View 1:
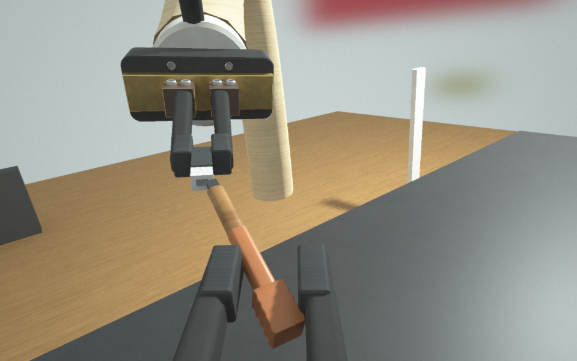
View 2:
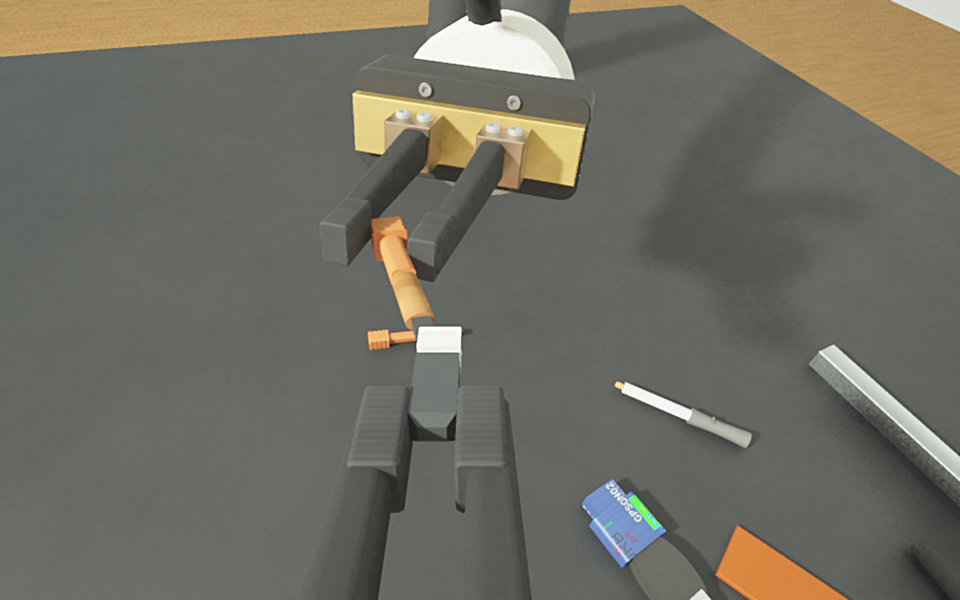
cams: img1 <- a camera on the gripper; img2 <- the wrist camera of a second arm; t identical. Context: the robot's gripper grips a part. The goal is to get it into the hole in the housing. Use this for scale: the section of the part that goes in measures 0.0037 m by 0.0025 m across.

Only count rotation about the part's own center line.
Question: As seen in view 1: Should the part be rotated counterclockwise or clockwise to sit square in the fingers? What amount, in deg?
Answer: 8° counterclockwise

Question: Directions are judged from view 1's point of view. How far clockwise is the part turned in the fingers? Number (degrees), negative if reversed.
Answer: 8

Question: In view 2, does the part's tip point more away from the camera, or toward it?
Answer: toward
